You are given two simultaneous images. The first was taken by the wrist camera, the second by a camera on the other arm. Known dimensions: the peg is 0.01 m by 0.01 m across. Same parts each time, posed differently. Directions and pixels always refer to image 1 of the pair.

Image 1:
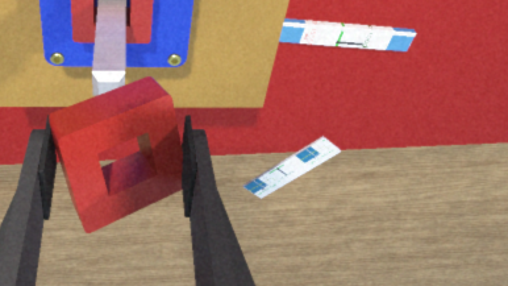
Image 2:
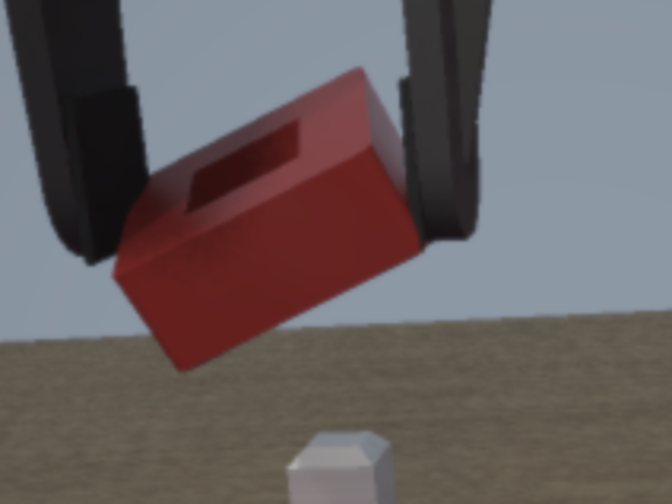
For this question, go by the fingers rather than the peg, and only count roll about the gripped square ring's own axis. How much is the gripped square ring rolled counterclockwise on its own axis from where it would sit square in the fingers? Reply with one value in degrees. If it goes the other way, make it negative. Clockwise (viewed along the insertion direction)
13

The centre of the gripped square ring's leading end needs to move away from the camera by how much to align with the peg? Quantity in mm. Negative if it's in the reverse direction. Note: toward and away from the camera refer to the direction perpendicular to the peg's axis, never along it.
1

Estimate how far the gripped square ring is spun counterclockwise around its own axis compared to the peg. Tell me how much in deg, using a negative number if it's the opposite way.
10

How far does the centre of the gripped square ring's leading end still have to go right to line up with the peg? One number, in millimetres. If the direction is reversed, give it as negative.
-2

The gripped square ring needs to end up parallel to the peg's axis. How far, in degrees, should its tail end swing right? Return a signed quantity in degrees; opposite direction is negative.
-20

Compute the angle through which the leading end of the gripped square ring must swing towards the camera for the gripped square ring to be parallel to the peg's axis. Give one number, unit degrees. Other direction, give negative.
19

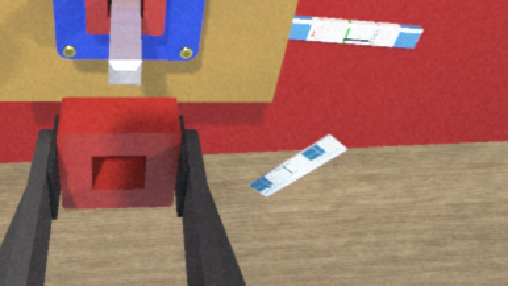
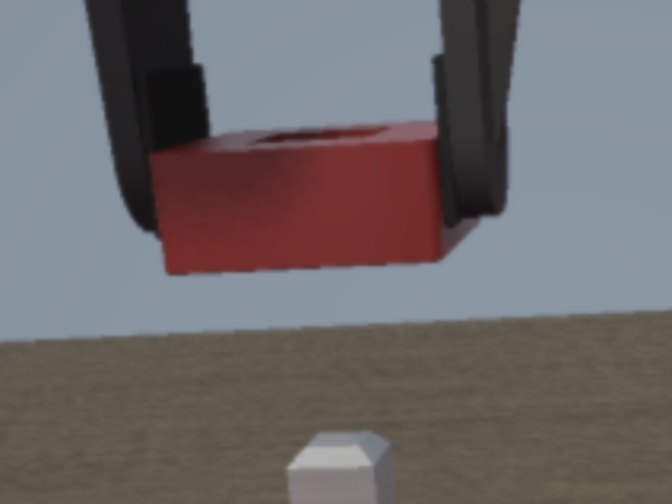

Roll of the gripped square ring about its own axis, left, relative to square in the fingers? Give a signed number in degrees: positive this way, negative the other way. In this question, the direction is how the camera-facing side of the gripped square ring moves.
0

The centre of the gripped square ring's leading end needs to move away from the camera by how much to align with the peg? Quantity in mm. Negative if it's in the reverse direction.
-1

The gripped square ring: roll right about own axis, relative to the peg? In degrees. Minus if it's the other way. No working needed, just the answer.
0

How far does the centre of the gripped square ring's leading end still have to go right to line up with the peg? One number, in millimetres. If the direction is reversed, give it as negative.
1

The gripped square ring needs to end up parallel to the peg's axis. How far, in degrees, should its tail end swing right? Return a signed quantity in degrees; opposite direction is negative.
0

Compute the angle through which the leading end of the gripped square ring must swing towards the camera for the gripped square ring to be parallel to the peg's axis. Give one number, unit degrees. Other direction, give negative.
0

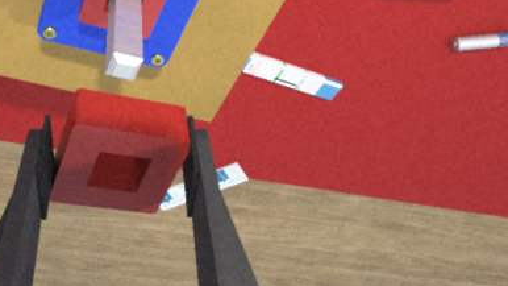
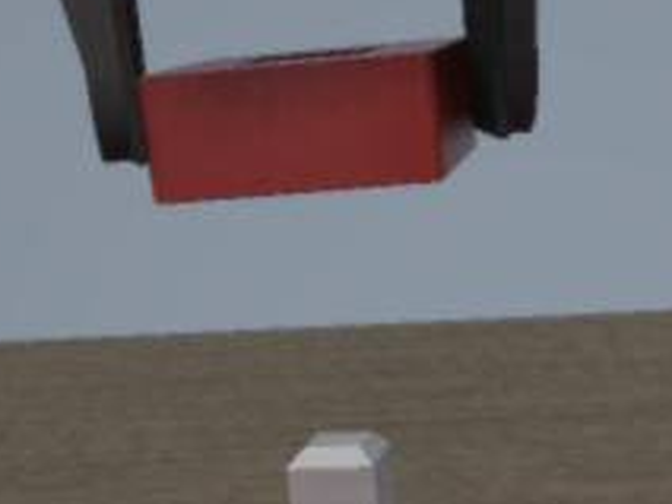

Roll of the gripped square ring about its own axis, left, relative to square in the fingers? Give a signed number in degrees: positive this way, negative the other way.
-15

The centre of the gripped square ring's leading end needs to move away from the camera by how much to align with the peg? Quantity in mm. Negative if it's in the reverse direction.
4

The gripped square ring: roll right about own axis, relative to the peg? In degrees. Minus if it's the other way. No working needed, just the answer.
-2

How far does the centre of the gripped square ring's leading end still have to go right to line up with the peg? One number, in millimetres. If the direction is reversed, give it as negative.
1

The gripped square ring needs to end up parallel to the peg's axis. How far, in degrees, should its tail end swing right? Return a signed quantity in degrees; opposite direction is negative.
-2

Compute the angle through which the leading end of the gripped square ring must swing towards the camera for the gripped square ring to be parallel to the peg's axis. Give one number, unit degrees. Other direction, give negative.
1
